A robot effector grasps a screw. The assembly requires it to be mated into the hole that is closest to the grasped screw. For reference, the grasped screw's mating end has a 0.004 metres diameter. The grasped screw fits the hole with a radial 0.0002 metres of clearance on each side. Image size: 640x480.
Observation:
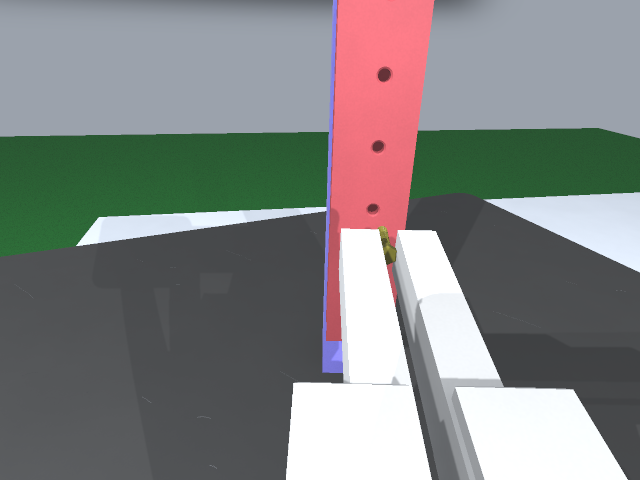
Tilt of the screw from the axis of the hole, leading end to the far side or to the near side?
Far side
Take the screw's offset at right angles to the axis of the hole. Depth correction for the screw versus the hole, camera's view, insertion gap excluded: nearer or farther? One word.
nearer
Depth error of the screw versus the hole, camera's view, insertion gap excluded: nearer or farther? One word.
farther
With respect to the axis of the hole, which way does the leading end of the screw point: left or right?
Right
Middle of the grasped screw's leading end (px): [381, 230]
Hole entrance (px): [373, 210]
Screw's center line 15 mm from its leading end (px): [384, 246]
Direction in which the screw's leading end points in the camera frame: [0.07, -0.38, 0.92]
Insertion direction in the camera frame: [0.01, -0.44, 0.90]
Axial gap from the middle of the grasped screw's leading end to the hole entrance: 11.6 mm
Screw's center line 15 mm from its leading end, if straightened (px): [387, 248]
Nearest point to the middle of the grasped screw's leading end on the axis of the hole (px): [376, 221]
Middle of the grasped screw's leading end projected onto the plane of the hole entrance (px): [378, 218]
